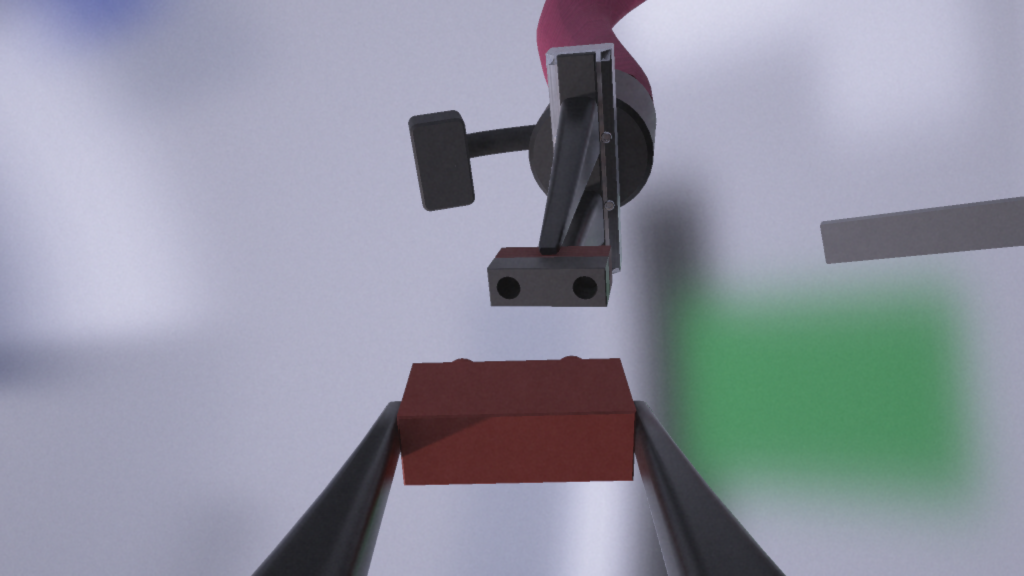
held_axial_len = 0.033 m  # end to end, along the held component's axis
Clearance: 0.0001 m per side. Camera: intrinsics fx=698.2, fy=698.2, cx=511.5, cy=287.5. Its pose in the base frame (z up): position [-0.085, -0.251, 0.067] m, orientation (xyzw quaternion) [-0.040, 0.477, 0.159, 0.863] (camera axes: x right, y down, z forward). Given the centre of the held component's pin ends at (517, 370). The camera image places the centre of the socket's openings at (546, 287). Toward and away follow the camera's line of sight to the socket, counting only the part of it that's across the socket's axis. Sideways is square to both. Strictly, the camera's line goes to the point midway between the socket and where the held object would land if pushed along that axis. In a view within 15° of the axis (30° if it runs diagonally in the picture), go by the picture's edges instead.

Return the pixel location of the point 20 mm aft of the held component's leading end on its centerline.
(517, 415)
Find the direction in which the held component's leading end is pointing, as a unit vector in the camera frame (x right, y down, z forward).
[0.00, -0.36, 0.93]
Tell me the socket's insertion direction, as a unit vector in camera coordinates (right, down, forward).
[0.21, -0.37, 0.91]
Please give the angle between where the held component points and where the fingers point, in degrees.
0
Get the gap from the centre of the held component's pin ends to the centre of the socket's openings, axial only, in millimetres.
68
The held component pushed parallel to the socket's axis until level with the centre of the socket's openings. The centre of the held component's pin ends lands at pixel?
(559, 271)
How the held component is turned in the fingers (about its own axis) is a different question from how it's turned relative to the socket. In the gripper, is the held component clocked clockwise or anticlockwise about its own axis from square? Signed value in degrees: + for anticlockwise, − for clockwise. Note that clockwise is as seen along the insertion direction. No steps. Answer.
1
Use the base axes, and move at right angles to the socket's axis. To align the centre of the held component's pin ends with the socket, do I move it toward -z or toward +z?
+z
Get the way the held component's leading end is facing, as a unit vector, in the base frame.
[0.87, -0.13, 0.47]
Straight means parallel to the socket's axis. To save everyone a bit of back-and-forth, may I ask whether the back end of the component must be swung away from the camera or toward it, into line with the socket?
Away
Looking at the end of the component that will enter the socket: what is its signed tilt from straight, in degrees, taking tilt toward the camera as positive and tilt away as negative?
-5°
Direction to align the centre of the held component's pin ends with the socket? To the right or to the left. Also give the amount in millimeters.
2 mm left
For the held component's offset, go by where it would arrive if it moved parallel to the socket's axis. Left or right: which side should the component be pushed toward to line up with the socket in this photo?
left
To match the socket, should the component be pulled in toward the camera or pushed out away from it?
Pushed out
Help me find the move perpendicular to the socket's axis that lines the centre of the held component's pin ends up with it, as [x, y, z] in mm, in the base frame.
[-1.2, 4.7, 5.5]
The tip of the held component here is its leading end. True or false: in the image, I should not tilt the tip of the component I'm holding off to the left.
True
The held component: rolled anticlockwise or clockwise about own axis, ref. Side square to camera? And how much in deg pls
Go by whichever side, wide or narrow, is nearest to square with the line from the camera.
1° anticlockwise
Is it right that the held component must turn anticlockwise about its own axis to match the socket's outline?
Yes
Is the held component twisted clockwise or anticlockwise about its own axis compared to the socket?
Clockwise
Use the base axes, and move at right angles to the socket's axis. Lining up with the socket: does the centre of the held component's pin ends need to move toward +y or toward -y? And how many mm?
5 mm +y
